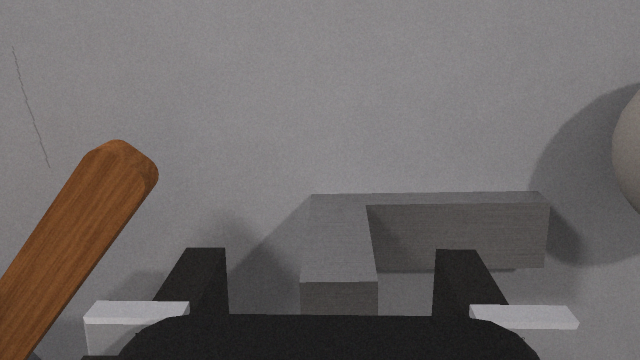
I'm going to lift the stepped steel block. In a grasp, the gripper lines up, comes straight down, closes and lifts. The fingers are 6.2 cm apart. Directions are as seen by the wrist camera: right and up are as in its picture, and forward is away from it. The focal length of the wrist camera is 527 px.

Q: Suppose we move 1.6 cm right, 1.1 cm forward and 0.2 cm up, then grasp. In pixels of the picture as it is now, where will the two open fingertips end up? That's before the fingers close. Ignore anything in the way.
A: (281, 268) and (474, 270)

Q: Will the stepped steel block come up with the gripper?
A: Yes.

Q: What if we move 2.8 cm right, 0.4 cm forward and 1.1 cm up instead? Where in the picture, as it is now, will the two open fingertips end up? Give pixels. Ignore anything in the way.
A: (318, 245) and (520, 246)

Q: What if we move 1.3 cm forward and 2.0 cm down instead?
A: (234, 335) and (424, 338)

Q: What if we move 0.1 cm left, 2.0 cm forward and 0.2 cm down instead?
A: (235, 276) and (418, 278)

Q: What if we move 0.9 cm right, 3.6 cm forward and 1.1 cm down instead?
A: (270, 292) and (437, 293)

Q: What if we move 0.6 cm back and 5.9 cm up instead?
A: (224, 82) and (437, 82)

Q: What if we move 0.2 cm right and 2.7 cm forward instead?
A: (247, 266) and (422, 268)
